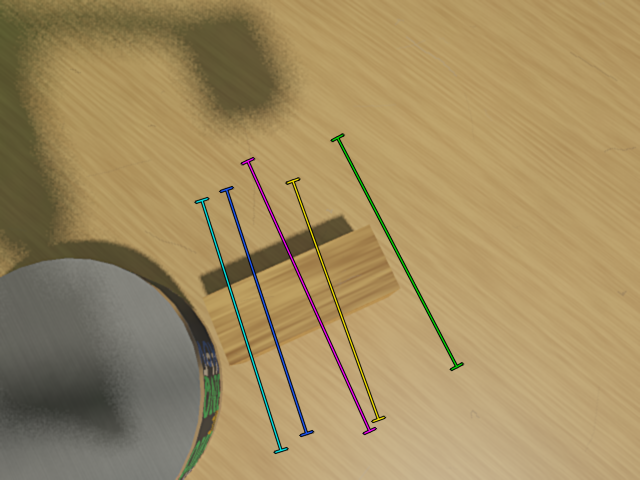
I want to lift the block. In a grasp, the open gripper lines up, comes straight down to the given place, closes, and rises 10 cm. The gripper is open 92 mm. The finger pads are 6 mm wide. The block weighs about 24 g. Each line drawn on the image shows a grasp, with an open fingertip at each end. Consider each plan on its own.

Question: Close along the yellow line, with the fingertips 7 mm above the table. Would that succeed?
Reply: Yes

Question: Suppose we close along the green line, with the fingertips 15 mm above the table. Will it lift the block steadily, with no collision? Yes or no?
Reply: No

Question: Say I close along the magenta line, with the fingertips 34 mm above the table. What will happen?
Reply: The fingers miss it, and close on air.
